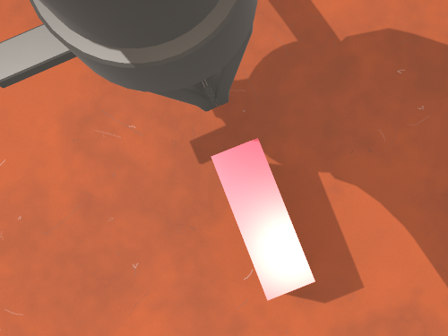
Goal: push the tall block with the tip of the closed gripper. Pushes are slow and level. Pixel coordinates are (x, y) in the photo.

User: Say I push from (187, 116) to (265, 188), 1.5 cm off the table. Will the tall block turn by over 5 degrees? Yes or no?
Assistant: Yes
